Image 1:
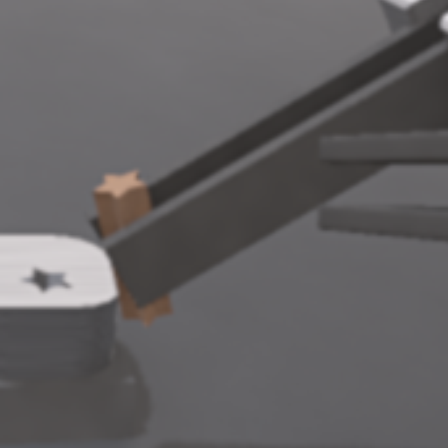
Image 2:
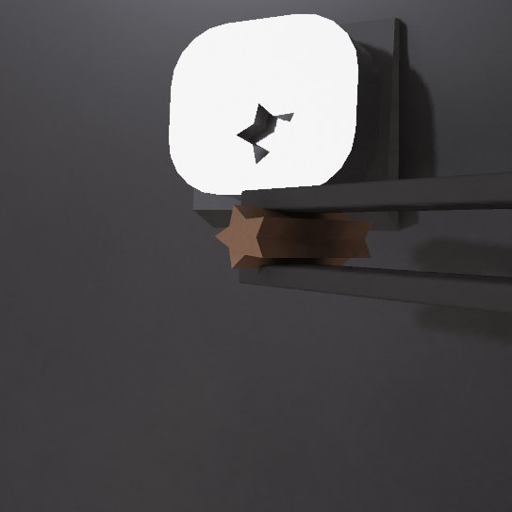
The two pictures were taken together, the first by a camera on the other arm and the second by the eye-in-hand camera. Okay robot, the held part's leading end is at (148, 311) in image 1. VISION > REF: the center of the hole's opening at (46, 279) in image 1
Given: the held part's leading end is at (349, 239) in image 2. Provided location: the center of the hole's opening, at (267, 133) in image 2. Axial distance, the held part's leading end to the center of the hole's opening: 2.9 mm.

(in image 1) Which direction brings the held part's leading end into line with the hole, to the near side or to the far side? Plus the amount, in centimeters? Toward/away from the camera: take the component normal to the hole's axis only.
Far side, 1.39 cm
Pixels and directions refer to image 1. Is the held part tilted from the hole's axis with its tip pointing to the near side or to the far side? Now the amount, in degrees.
Far side, 6 degrees
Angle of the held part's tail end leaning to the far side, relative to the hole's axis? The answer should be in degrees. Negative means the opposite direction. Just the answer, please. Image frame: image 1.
-6
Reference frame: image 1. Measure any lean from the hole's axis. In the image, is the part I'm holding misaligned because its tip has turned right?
Yes
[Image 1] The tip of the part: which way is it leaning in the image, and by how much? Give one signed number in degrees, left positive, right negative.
-17°
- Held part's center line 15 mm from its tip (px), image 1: (133, 243)
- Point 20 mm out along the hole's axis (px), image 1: (55, 187)
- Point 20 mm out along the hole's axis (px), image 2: (223, 116)
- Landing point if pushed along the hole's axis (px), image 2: (354, 239)
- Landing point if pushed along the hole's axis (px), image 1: (146, 325)
